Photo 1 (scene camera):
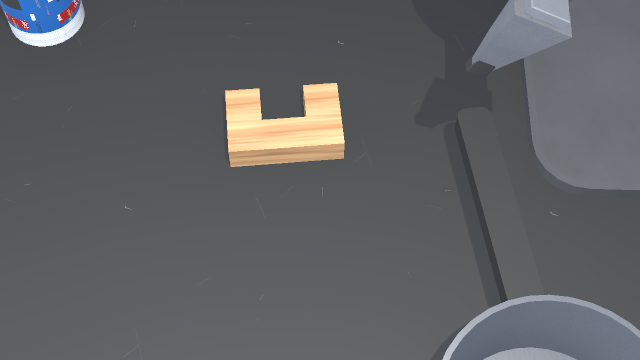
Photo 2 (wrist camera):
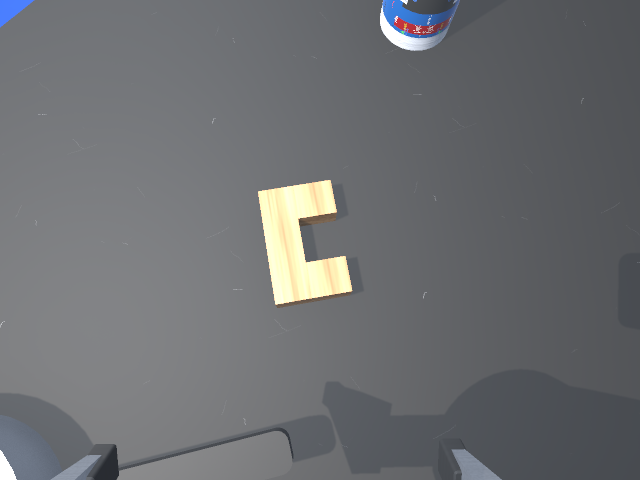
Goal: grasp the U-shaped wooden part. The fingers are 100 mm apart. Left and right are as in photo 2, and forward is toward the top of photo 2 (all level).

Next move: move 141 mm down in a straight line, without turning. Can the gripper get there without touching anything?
No
